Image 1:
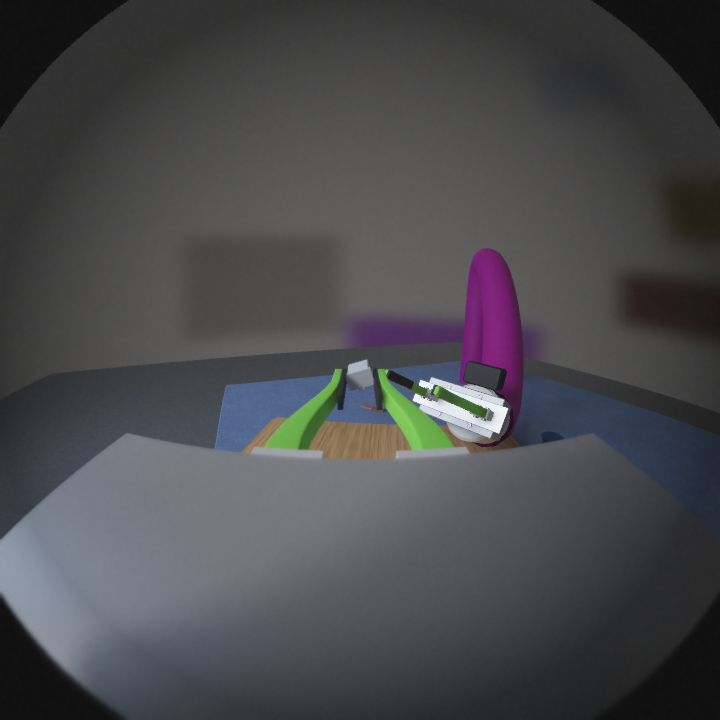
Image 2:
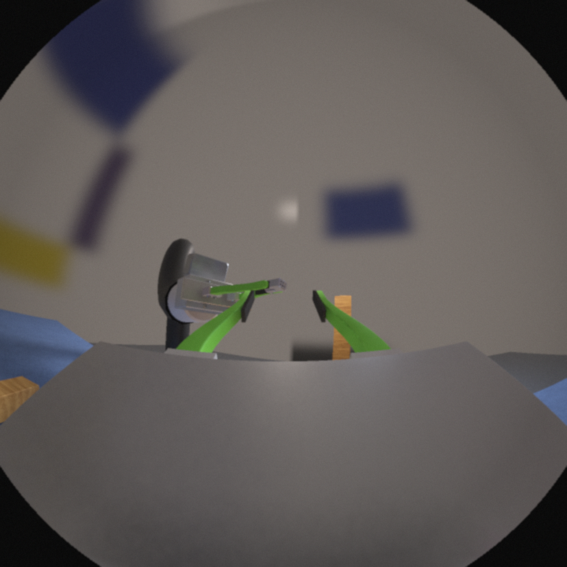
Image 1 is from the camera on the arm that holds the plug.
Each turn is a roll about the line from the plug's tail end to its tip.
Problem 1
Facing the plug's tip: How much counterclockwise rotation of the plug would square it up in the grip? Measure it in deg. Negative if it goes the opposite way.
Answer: 17
